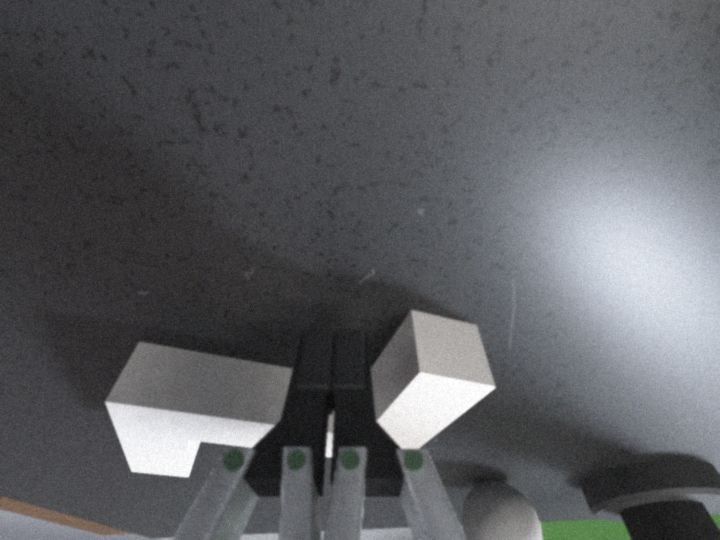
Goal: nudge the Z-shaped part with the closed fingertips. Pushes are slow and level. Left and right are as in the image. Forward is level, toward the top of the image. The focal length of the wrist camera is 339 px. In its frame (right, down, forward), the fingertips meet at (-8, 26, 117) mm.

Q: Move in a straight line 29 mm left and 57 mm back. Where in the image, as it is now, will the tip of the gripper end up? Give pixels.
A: (278, 416)

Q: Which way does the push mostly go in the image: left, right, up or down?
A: down

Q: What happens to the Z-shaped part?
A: It slides along with almost no turn.
